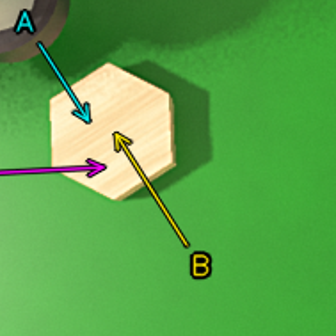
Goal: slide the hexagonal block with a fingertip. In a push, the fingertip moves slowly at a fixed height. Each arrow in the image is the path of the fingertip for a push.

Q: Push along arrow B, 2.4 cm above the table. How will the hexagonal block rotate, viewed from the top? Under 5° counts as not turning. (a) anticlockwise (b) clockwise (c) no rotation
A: c
